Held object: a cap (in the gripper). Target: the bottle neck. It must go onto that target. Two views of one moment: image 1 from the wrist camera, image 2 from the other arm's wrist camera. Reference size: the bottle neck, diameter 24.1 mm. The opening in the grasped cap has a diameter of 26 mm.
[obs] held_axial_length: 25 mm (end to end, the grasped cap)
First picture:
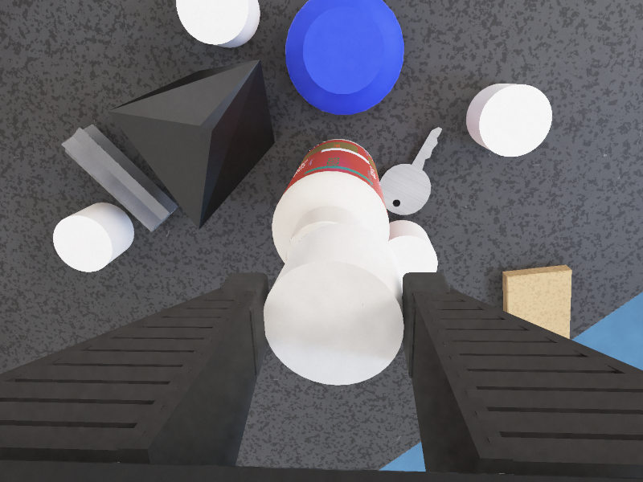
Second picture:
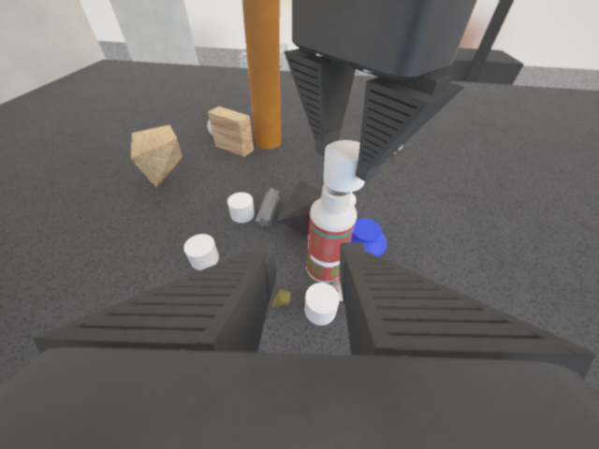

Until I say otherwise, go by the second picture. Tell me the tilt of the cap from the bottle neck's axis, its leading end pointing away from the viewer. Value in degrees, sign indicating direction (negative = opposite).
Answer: -3
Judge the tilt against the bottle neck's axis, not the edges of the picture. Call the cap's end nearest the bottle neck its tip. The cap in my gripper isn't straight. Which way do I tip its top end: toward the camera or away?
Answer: Toward the camera.
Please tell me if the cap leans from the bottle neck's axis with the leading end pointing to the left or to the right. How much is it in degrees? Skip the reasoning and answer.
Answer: Right, 3 degrees
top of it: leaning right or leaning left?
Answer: left
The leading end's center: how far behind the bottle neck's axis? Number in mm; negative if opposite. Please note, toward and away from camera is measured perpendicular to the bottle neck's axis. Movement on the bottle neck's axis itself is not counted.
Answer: -3.4
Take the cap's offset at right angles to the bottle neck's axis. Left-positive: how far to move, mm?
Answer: 3.9 mm
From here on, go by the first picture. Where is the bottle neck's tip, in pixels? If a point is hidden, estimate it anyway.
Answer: (326, 260)
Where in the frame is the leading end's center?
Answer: (342, 277)
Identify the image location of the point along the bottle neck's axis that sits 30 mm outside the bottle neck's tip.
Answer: (319, 310)
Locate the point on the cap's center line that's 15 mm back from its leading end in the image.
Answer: (337, 303)
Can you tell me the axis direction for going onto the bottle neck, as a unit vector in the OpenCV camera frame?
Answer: [0.06, -0.34, 0.94]
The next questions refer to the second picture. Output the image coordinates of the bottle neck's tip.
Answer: (337, 188)
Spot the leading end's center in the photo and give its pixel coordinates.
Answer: (343, 180)
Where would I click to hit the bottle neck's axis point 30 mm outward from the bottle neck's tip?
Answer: (342, 156)
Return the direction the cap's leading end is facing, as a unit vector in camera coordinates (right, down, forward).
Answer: [0.03, 0.73, 0.69]
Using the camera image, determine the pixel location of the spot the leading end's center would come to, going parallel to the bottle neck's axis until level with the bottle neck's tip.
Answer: (341, 191)
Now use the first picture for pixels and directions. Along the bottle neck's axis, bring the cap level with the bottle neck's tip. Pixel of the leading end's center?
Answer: (343, 261)
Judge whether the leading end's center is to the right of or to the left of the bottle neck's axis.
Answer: Right
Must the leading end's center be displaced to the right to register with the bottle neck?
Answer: No
